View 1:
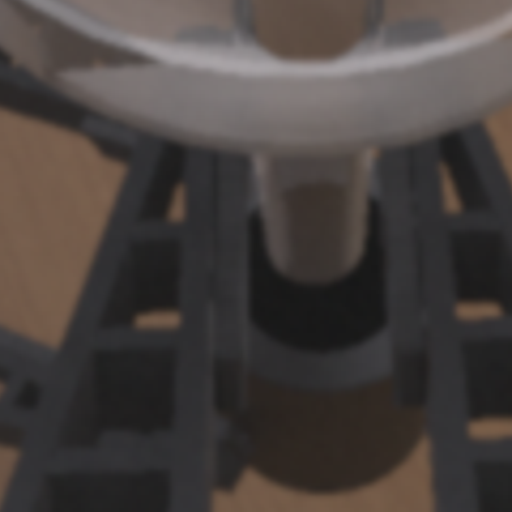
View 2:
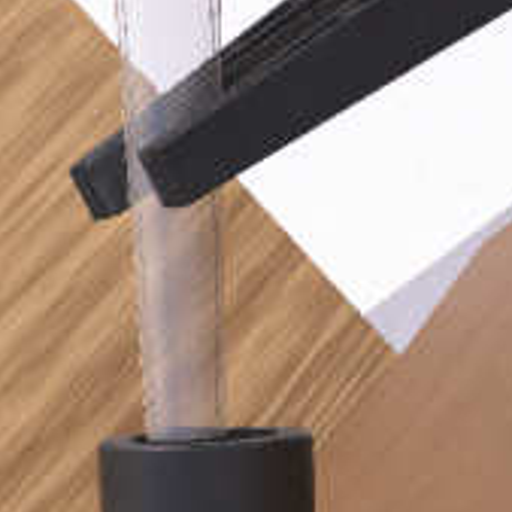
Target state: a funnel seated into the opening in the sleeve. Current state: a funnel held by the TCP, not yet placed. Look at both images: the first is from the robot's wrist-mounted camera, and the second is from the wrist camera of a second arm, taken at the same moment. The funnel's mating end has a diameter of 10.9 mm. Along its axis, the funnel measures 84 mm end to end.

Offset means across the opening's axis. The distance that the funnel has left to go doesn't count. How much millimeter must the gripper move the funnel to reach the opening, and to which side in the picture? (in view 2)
2.0 mm to the right

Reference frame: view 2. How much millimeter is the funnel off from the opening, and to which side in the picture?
2.0 mm to the left

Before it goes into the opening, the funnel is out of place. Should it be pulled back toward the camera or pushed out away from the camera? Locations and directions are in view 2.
Pushed out
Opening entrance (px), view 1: (321, 266)
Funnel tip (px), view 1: (315, 239)
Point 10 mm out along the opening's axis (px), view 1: (320, 225)
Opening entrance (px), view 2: (204, 435)
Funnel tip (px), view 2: (186, 436)
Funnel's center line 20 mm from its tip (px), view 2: (178, 242)
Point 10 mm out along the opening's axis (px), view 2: (200, 341)
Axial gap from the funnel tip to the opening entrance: 0.2 mm
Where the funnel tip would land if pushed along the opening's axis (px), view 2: (186, 438)
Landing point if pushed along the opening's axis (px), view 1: (315, 240)
